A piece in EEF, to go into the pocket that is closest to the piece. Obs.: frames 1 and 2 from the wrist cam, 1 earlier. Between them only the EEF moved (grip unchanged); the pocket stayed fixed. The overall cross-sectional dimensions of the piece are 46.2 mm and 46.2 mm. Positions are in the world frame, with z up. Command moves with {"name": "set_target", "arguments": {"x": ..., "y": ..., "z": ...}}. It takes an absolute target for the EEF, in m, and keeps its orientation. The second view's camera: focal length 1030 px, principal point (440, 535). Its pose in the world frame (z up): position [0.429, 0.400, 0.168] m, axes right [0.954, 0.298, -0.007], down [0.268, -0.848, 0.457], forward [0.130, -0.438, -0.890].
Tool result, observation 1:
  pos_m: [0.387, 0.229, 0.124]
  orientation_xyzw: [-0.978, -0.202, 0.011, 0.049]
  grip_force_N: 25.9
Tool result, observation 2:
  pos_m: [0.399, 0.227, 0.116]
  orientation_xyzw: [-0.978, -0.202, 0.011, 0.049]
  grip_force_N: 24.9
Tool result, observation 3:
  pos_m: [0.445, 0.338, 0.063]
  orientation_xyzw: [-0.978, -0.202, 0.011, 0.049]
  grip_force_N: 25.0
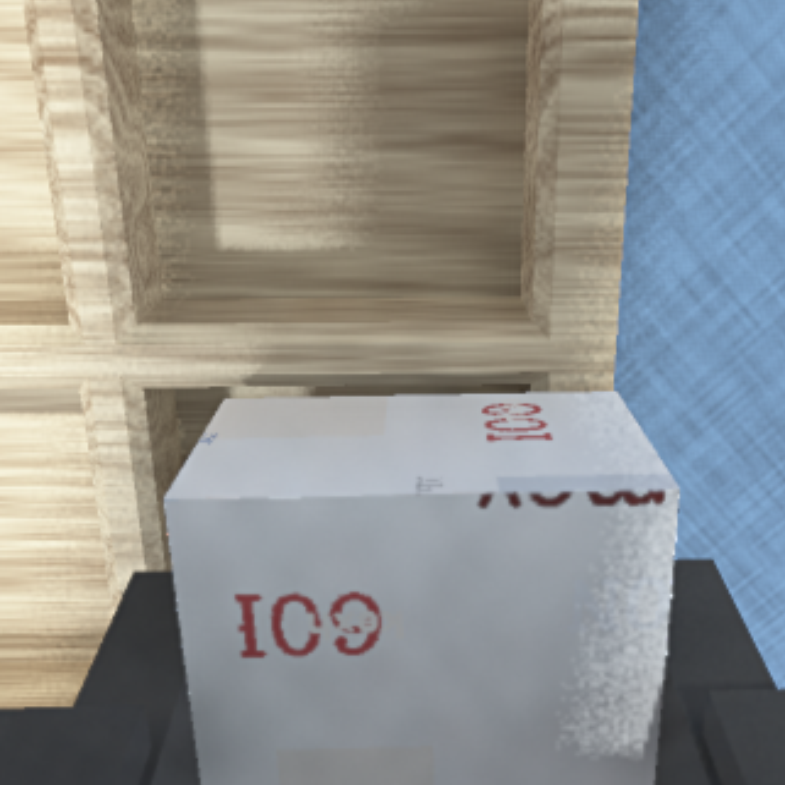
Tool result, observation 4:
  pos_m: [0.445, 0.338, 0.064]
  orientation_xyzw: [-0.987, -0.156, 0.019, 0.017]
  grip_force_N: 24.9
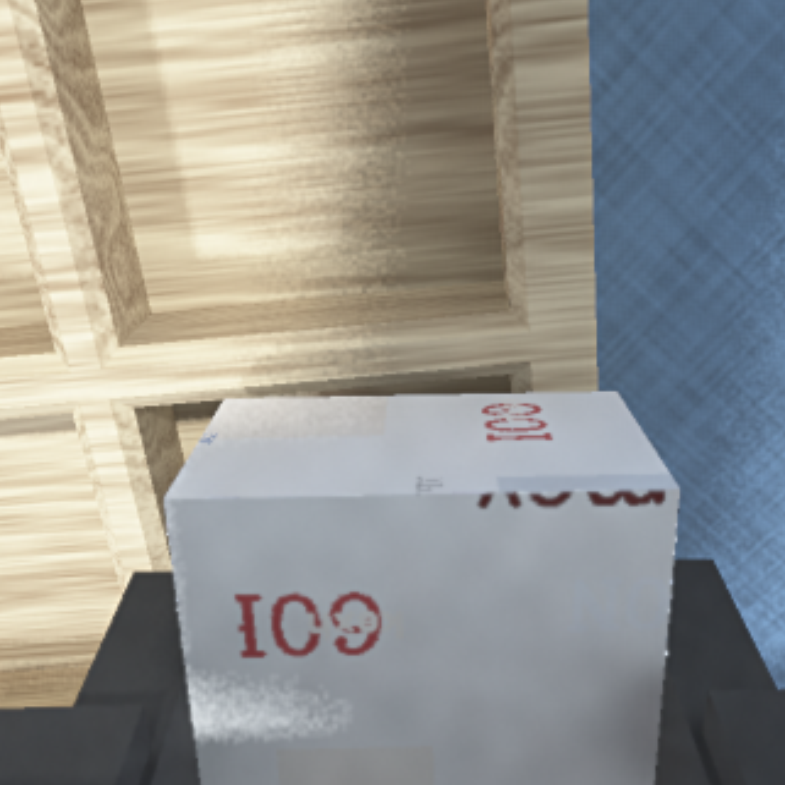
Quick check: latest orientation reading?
[-0.987, -0.156, 0.019, 0.017]

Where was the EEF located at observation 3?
[0.445, 0.338, 0.063]

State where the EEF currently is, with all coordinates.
[0.445, 0.338, 0.064]
